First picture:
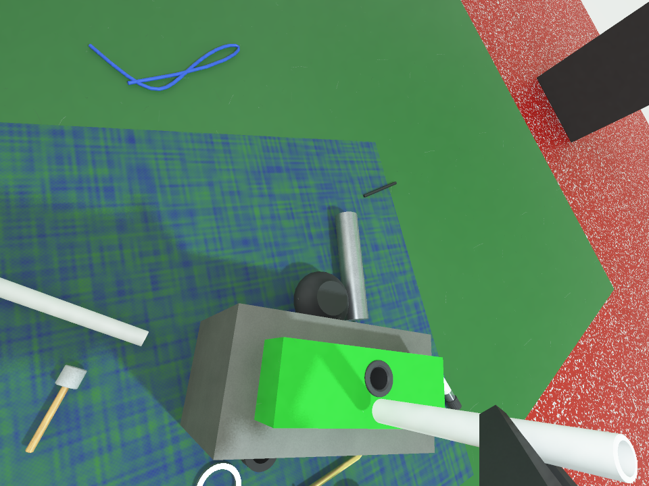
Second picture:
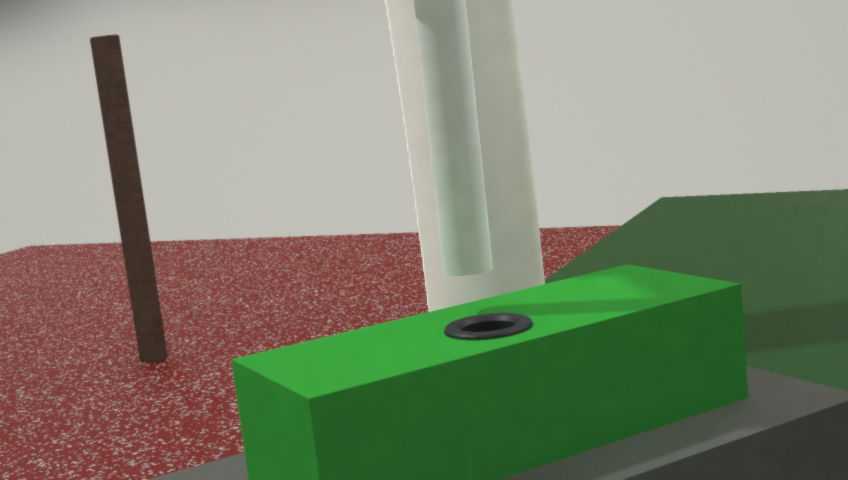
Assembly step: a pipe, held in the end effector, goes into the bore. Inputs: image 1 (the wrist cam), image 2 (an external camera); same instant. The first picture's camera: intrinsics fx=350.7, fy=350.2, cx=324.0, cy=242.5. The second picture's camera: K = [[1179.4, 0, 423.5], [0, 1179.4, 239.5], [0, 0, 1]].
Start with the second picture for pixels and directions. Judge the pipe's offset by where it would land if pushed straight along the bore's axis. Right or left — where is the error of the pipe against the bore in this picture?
Left
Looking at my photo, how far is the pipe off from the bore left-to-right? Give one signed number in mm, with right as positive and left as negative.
-3.1 mm
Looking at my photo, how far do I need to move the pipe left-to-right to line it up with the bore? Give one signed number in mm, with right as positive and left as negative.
+3.1 mm
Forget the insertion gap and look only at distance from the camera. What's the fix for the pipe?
Move it toward the camera.
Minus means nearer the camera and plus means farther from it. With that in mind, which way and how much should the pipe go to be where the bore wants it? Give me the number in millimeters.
-16.2 mm
